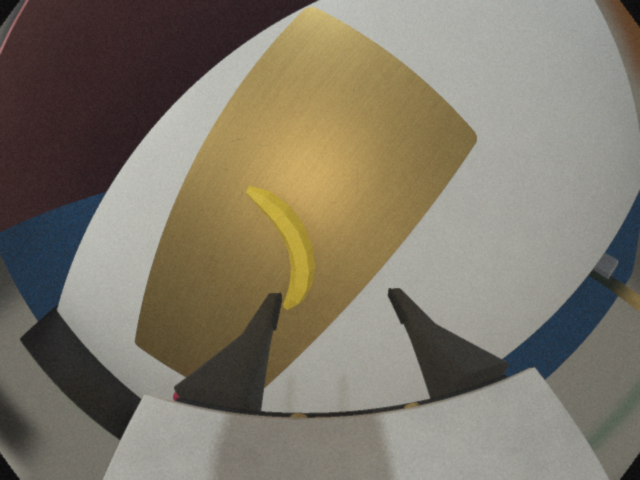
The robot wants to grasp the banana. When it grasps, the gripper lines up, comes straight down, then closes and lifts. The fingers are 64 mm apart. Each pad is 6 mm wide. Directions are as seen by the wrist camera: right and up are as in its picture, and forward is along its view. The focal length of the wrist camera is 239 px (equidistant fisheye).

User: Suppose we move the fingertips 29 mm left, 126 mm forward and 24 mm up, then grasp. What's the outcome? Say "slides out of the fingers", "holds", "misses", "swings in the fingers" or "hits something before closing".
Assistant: holds

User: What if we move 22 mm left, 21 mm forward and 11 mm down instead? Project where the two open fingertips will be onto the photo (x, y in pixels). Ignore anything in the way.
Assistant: (256, 302) and (347, 301)

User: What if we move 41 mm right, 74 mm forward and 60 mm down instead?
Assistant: (339, 338) and (404, 333)

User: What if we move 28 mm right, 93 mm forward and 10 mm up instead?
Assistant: (325, 263) and (388, 261)

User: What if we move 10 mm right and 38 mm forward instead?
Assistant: (302, 284) and (385, 280)
